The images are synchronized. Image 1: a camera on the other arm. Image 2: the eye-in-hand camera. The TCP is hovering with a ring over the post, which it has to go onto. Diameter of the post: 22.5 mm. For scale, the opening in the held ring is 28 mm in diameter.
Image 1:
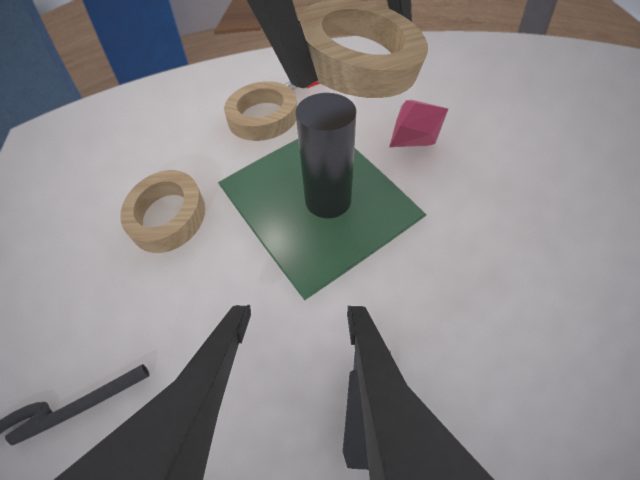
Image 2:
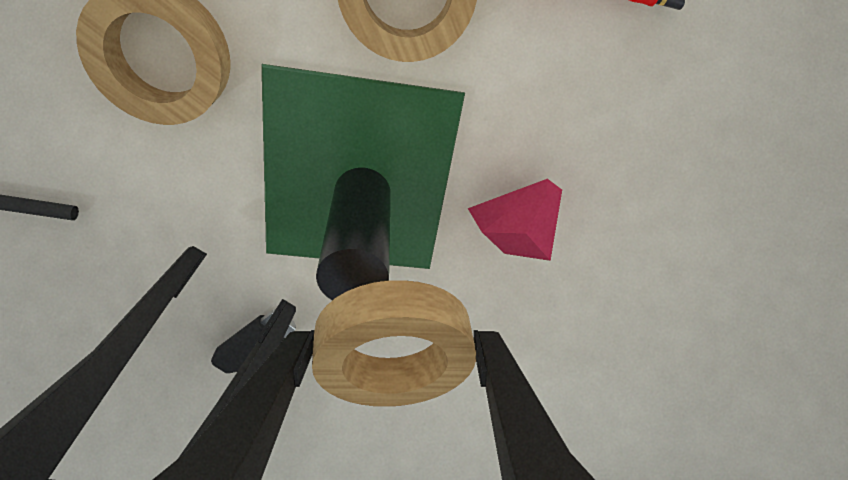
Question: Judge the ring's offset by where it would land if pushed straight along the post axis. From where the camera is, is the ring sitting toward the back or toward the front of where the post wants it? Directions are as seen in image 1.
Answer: back

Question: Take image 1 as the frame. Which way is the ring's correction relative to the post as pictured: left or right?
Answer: Left

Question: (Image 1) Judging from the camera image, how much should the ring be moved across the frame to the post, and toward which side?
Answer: 11 mm toward the left

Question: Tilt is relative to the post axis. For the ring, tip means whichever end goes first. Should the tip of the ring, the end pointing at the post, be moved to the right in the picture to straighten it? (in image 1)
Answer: Yes

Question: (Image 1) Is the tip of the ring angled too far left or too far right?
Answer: Too far left

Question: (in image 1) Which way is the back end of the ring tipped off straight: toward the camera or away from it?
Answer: The back end is tipped toward the camera.

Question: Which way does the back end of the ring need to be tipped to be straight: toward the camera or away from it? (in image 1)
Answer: The back end needs to be tipped away from the camera.
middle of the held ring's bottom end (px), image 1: [357, 56]
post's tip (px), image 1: [325, 110]
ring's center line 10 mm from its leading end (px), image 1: [363, 33]
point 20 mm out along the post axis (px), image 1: [324, 65]
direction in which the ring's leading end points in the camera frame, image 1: [-0.13, 0.42, 0.90]
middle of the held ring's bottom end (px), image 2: [393, 330]
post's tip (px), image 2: [352, 278]
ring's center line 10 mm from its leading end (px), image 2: [395, 361]
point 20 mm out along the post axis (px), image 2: [347, 323]
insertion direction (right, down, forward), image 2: [-0.05, -0.56, 0.83]
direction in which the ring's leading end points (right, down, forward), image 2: [-0.10, -0.70, 0.71]
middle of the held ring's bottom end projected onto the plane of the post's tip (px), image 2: [393, 286]
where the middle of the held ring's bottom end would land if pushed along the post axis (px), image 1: [355, 99]

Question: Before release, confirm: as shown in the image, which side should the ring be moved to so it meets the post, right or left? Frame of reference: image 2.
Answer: Left
